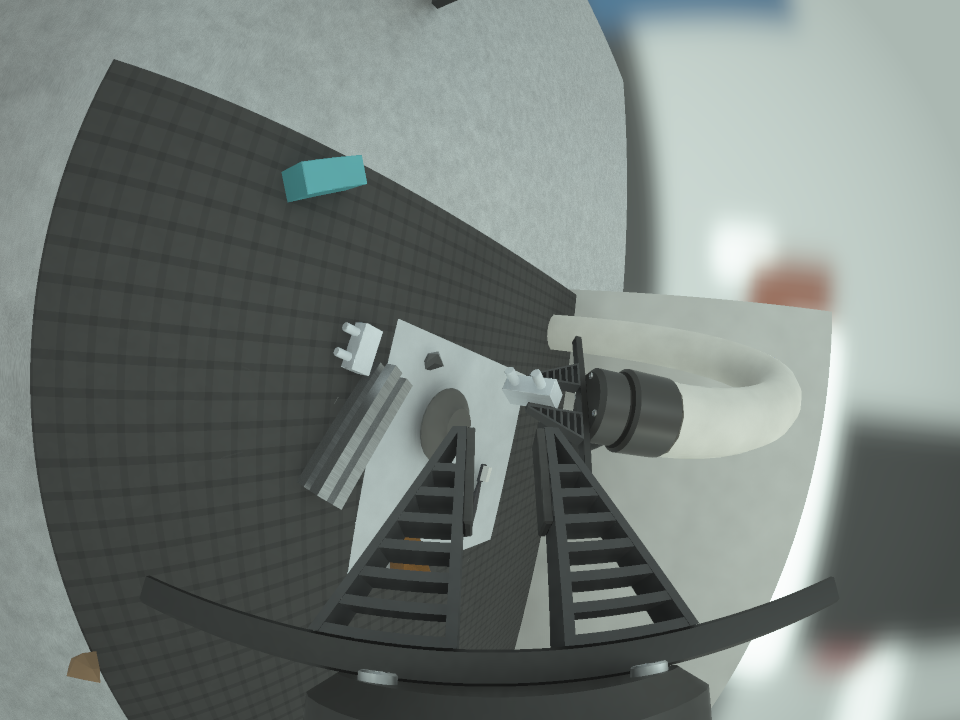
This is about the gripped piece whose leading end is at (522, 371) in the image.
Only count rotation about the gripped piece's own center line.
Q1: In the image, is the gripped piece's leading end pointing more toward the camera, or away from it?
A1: toward
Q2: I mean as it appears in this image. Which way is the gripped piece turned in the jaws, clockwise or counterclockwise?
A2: clockwise
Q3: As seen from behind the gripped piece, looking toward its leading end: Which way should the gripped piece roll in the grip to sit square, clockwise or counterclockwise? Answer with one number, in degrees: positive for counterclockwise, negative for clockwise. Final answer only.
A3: -20
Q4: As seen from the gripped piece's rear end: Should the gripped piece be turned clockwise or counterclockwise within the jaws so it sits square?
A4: clockwise
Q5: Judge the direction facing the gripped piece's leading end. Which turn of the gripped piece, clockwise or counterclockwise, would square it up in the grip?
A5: counterclockwise
